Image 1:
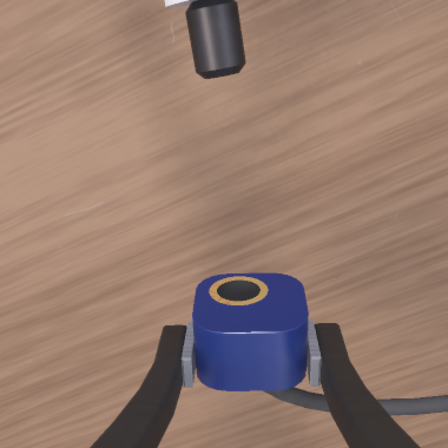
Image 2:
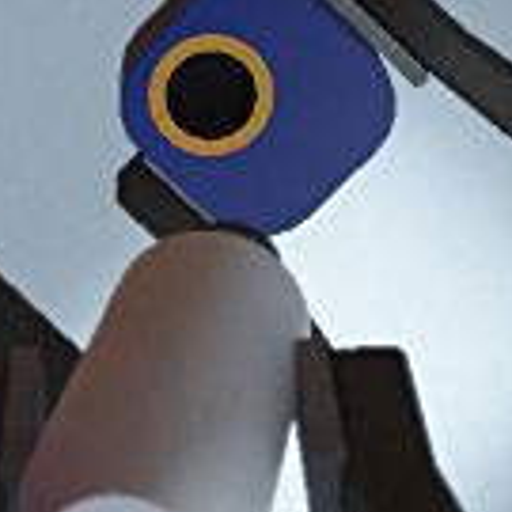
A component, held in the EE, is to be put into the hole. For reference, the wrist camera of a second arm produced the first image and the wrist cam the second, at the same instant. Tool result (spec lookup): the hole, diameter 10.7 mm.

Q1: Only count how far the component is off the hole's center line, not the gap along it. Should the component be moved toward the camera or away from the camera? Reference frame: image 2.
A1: toward the camera
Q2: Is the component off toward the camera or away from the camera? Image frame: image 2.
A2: away from the camera
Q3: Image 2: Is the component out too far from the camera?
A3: Yes
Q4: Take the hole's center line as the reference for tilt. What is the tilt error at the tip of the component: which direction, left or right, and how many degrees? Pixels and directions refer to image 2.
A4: Right, 9.8°
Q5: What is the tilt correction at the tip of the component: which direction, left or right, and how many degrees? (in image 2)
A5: Left, 9.8°
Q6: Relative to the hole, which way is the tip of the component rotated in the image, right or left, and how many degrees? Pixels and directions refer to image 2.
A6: Right, 9.8 degrees
